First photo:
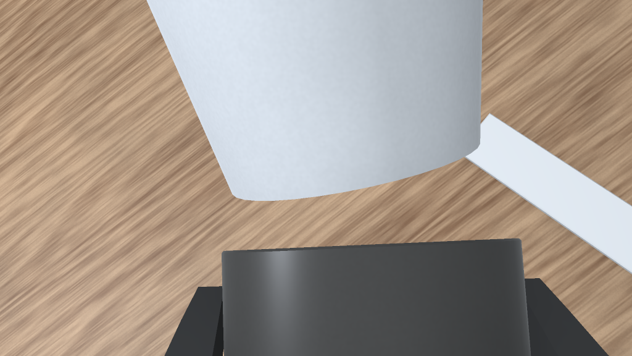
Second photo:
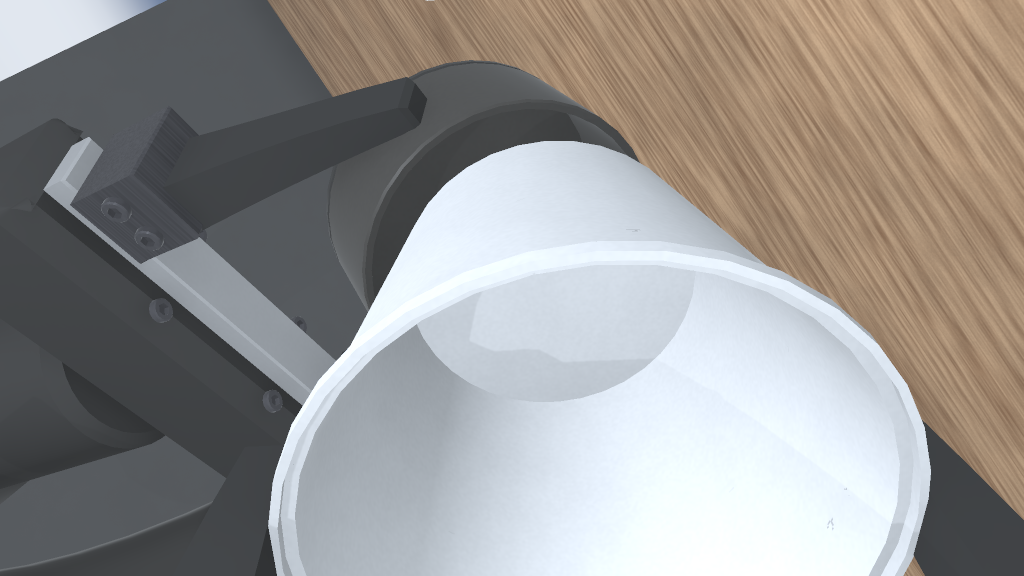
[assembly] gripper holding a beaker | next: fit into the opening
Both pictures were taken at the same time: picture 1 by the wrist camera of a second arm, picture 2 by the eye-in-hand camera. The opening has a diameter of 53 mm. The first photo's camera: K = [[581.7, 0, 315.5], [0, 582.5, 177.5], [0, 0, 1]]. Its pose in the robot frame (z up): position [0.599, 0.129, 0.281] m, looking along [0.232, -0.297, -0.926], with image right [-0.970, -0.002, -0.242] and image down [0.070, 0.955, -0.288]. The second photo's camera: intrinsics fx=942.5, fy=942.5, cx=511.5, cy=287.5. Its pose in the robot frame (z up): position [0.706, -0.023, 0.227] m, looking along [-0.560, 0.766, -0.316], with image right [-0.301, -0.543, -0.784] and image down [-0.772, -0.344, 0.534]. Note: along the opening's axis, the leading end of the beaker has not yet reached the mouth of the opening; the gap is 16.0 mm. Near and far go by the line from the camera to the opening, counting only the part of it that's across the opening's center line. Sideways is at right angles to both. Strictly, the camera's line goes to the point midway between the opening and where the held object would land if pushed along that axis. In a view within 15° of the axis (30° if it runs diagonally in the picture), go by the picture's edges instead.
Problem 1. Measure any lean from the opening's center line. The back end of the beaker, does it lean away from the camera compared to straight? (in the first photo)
No

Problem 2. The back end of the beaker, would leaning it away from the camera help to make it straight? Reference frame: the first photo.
Yes

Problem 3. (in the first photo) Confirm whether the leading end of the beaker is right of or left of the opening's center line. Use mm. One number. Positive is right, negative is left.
-2.0

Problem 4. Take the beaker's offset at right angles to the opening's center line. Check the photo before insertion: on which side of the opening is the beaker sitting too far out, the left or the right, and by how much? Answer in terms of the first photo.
The left, 2.0 mm

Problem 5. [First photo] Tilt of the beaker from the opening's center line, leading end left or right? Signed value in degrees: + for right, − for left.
+8

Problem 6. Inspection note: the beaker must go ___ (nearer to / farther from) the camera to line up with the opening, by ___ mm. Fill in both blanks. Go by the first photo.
Nearer to, 0.7 mm
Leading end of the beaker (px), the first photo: (353, 163)
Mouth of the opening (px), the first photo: (367, 244)
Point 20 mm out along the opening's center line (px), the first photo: (362, 142)
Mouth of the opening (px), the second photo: (516, 253)
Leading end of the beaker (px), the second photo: (552, 282)
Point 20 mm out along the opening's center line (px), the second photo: (564, 304)
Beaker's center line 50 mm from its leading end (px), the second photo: (591, 486)
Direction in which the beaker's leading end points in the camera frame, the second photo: [-0.06, -0.49, 0.87]
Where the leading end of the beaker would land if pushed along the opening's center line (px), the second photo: (514, 243)
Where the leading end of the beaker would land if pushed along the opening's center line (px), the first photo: (357, 245)
